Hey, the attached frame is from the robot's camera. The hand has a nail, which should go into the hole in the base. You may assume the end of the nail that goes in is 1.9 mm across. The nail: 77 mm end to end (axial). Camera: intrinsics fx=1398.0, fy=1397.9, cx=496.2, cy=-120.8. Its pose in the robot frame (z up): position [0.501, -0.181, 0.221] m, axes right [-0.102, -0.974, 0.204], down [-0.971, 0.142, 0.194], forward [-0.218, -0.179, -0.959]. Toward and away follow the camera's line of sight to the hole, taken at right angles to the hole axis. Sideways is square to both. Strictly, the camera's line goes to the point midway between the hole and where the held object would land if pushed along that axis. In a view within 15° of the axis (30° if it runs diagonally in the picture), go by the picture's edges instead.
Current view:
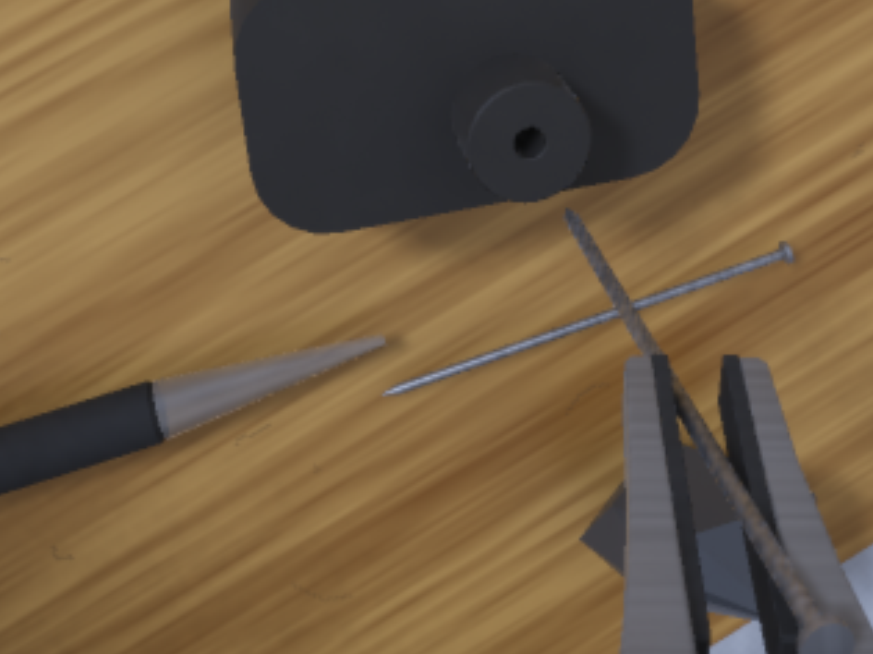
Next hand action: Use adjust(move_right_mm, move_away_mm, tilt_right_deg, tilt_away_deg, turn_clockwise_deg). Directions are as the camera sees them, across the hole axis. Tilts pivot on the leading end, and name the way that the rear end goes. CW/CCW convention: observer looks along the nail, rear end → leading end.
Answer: adjust(0.4, -0.7, 0, 0, 0)

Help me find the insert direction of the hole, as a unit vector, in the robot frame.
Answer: [0.00, 0.00, -1.00]

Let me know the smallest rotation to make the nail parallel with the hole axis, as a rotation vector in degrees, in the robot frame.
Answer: [0, 0, 0]

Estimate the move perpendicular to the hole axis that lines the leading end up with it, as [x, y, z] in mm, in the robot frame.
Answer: [0.8, -0.1, 0.0]
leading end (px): (566, 208)
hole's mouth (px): (530, 143)
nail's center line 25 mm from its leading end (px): (623, 305)
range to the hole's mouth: 19.8 cm
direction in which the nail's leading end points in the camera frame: [-0.20, -0.19, 0.96]
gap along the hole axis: 19.9 mm
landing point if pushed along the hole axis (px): (530, 149)
